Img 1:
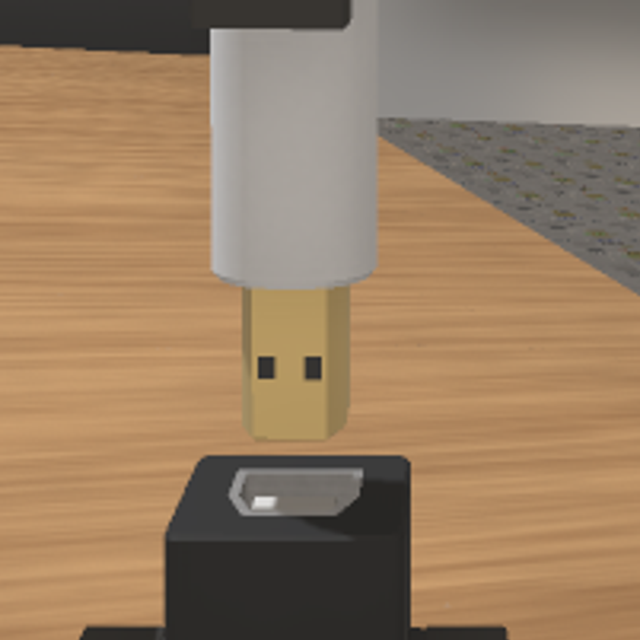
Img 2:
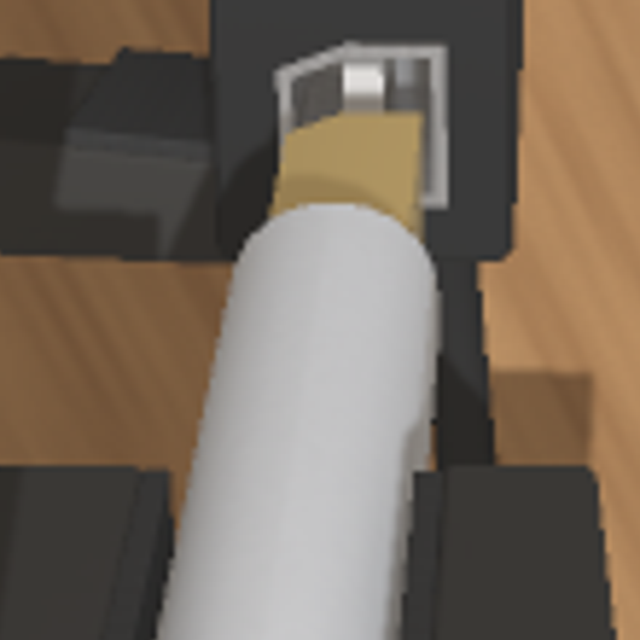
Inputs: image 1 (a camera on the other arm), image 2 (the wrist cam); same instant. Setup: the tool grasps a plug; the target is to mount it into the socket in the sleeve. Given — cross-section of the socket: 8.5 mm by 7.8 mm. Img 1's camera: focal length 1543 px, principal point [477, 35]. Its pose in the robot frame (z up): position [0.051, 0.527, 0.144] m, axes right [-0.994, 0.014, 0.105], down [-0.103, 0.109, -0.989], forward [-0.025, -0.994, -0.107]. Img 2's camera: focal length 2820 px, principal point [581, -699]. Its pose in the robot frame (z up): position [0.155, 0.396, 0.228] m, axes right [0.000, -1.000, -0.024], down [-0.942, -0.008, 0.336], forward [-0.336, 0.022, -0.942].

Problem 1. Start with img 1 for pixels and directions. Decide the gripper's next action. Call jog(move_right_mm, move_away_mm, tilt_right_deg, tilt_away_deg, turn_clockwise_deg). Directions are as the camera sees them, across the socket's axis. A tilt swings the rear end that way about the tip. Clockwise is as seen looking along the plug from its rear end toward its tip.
jog(0.0, 0.0, 0, 0, 0)
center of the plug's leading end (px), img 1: [294, 425]
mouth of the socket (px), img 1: [295, 491]
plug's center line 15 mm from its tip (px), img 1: [294, 235]
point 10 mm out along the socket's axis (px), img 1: [294, 366]
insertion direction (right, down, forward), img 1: [-0.01, 1.00, 0.09]
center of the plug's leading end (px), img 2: [355, 177]
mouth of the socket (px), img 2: [362, 126]
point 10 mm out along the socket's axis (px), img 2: [348, 226]
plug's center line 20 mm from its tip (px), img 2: [321, 407]
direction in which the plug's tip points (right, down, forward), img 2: [0.00, -0.24, 0.97]
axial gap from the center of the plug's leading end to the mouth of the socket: 5.3 mm
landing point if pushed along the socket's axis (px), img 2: [362, 126]
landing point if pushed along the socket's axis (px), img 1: [295, 491]
